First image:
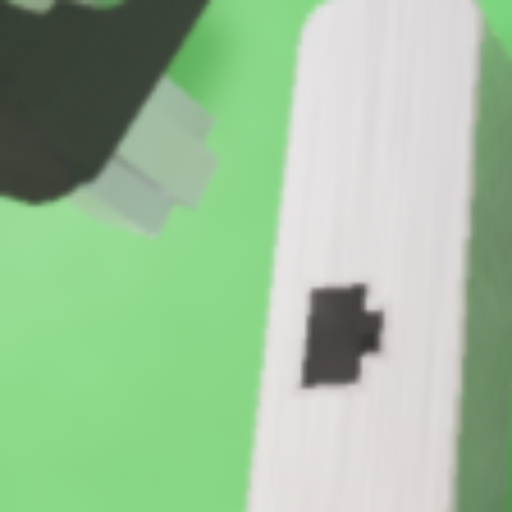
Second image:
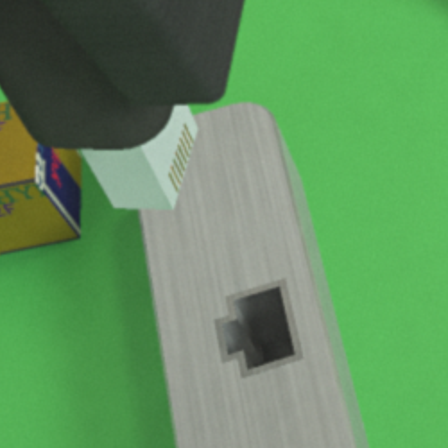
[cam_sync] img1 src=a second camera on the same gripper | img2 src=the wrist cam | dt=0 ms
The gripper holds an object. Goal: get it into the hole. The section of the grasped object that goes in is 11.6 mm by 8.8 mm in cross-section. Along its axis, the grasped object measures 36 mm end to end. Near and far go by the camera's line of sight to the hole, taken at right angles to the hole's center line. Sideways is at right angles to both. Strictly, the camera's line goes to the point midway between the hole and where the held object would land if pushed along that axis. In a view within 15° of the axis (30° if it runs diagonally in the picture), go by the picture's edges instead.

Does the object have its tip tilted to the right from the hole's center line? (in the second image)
no
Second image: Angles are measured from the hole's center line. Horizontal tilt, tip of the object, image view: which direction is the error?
Left
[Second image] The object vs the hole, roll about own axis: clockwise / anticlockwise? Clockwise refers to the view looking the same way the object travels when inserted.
clockwise
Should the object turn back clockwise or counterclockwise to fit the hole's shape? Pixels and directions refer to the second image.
counterclockwise
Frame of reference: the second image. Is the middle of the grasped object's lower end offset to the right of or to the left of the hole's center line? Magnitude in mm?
left, 1 mm
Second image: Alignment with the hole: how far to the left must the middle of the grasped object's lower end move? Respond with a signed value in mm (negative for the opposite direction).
-1
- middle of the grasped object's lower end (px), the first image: (157, 170)
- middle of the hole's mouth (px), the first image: (334, 335)
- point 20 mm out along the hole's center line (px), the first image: (254, 266)
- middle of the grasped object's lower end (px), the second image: (157, 168)
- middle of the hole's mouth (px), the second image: (264, 327)
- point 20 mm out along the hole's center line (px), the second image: (223, 258)
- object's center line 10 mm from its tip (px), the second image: (130, 113)
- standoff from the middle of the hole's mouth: 42 mm
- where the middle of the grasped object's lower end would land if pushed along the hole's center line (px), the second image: (255, 330)
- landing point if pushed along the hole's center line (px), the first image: (344, 334)
